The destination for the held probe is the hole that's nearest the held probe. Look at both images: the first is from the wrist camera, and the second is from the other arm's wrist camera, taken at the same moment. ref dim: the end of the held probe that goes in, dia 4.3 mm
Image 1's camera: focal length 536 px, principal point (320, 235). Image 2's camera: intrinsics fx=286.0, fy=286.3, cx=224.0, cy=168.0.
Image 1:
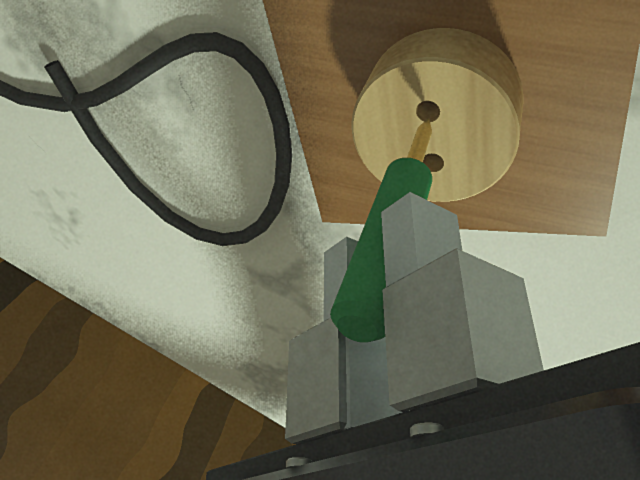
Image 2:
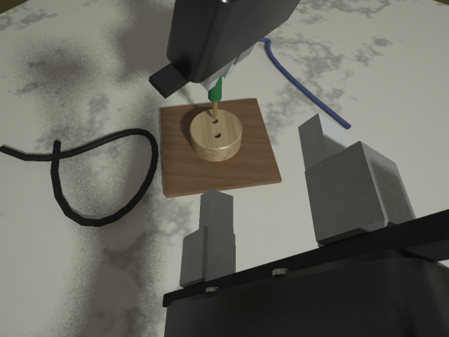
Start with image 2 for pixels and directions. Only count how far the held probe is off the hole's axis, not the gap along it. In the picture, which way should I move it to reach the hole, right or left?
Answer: left

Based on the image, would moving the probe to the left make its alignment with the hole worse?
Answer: No

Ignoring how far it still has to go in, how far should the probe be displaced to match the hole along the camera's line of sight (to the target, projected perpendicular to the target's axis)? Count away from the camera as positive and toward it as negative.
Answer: +1 mm

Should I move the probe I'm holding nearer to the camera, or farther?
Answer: I should move it farther.

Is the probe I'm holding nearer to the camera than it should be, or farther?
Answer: It's nearer than it should be.
